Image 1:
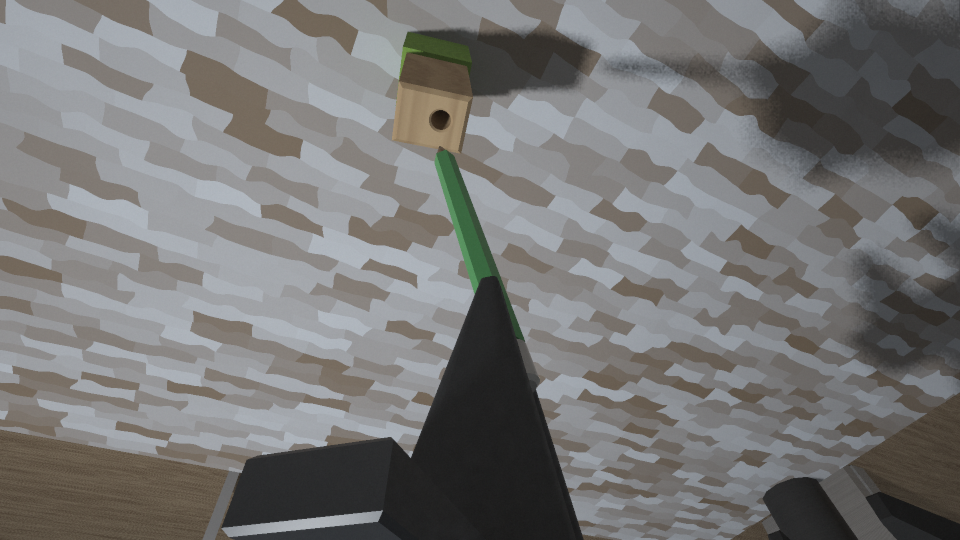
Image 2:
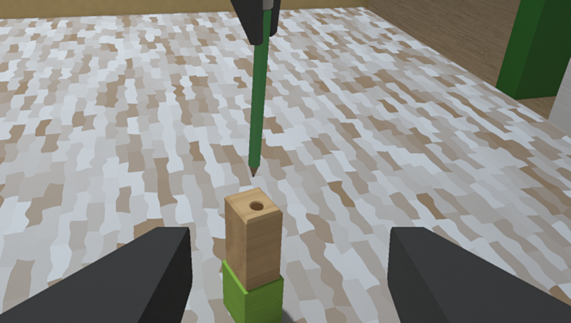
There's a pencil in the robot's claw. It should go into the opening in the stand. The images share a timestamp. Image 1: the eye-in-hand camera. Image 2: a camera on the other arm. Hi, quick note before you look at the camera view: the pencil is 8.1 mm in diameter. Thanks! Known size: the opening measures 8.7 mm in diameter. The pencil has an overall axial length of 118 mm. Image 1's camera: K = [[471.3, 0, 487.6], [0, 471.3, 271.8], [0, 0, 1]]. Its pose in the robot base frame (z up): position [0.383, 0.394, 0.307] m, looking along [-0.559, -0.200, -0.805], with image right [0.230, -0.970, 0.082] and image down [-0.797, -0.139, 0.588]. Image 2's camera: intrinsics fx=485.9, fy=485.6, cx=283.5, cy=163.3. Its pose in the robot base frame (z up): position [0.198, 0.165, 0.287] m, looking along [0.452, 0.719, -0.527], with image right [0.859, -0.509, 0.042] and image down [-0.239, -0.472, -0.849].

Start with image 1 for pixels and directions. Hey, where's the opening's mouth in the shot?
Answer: [440, 120]
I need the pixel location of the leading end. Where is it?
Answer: [439, 146]
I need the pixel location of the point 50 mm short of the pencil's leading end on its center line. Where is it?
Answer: [463, 215]
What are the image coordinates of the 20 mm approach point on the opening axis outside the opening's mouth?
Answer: [441, 137]
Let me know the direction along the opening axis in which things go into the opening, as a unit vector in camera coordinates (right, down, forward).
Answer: [-0.08, -0.59, 0.80]
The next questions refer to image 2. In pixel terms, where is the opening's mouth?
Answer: [257, 205]
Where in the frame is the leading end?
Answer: [253, 176]
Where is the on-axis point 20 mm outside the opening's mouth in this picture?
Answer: [257, 179]
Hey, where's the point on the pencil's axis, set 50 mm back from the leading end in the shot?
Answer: [257, 108]
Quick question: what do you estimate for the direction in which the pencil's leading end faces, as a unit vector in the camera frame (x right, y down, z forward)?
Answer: [-0.09, 0.75, 0.65]
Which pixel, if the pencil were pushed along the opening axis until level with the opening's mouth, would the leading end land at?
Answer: [252, 207]
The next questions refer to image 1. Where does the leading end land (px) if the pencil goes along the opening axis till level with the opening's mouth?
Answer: [439, 127]
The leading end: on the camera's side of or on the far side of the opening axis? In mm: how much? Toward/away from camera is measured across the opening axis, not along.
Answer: Far side, 3.0 mm
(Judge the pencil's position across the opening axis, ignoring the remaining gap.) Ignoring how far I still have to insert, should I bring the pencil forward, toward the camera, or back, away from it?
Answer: I should bring it forward.
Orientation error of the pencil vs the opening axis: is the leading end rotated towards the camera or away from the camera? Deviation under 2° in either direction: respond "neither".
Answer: Towards
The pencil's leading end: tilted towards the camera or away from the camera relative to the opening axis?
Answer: Towards
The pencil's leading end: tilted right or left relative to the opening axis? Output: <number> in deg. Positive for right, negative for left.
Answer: -9
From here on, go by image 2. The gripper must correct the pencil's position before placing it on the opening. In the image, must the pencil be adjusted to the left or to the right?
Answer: To the right
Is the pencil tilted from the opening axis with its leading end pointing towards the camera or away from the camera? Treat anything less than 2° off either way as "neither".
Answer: Away
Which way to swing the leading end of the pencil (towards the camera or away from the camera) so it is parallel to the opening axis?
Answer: Towards
